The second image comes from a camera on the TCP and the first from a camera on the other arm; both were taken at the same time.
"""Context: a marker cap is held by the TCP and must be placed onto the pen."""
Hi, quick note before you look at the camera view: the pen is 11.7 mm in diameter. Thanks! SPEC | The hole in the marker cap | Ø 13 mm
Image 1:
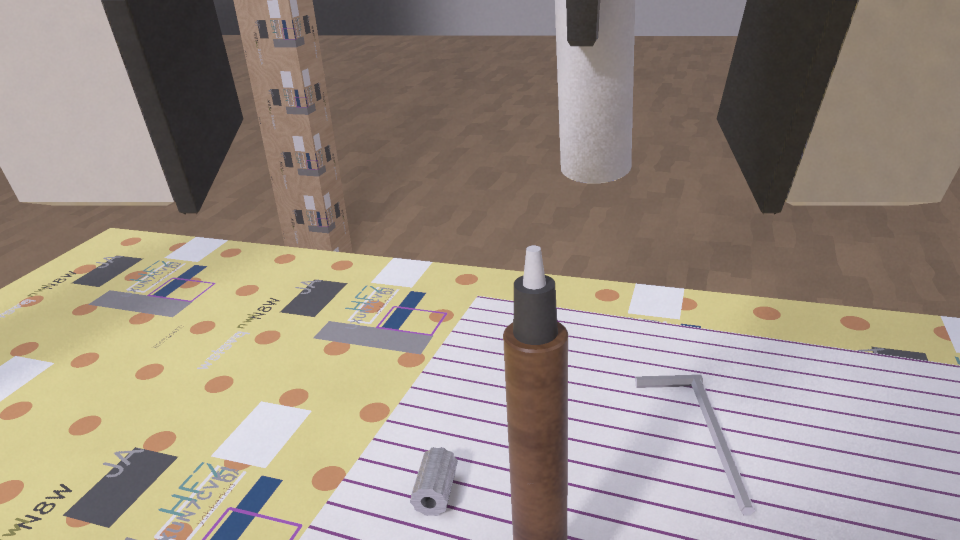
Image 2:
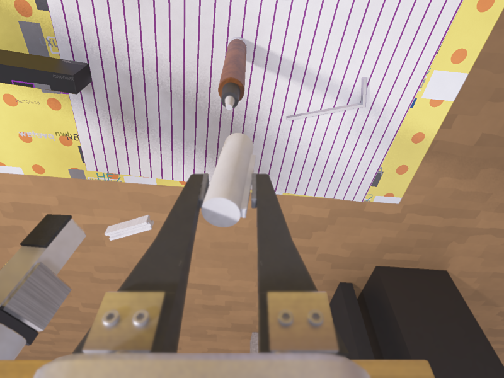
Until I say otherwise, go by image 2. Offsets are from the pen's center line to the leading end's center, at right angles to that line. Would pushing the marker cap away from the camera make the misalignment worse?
Yes

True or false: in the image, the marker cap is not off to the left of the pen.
True

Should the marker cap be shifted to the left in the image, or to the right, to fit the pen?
It should be shifted to the left.

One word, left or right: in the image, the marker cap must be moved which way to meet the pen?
left

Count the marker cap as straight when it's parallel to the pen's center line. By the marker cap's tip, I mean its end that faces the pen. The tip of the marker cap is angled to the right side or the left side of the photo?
It is angled to the right side.

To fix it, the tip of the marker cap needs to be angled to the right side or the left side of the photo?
It needs to be angled to the left side.
